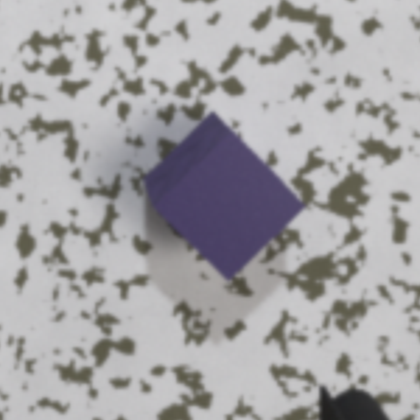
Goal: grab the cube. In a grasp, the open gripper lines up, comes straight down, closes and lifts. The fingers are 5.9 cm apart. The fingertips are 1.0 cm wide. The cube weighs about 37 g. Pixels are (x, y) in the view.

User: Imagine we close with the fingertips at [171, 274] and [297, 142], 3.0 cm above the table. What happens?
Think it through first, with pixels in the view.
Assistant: Way in: clear.
The fingers overlap it by 0.5 cm from their tips.
Width at the pads: 3.4 cm
Once gripped, the pads press on it head-on.
Weight: about 37 g
Center of mass: [220, 192], 0.3 cm horizontally from the middle of where it's gripped
The pads can hold that.
Answer: It's held firmly, and lifts cleanly.
